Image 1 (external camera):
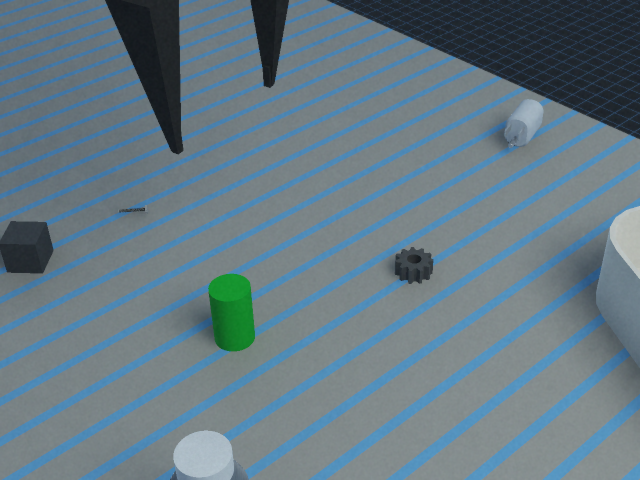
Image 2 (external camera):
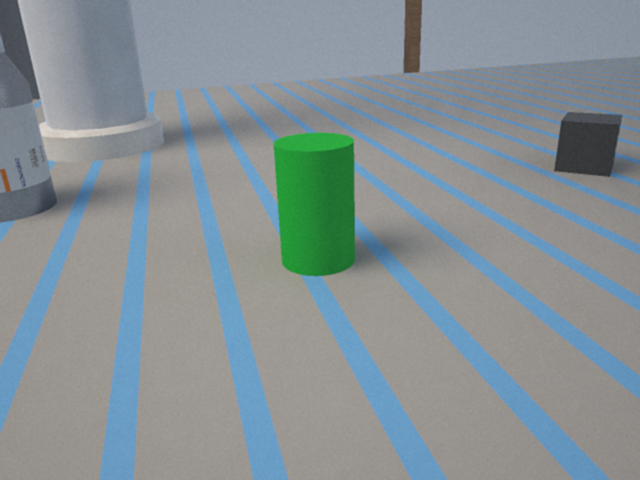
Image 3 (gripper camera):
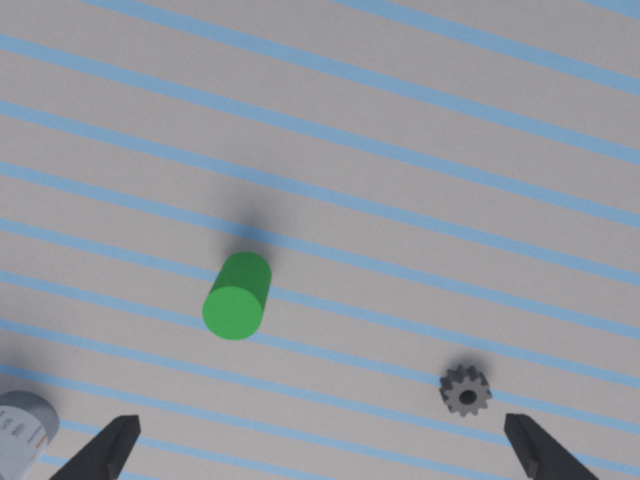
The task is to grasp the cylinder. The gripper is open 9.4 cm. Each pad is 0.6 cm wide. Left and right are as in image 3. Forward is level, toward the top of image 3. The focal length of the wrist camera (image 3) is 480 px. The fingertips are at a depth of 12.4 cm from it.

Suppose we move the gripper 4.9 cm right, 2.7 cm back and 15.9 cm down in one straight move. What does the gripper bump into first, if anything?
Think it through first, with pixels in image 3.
Path of the gripper's tip: (322, 421) to (404, 273)
Height above the table: 15.4 cm to -0.5 cm
After 16.4 cm, a finger hits the table at (321, 279).
Answer: The table

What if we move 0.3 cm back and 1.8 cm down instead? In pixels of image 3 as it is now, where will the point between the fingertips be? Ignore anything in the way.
(321, 389)
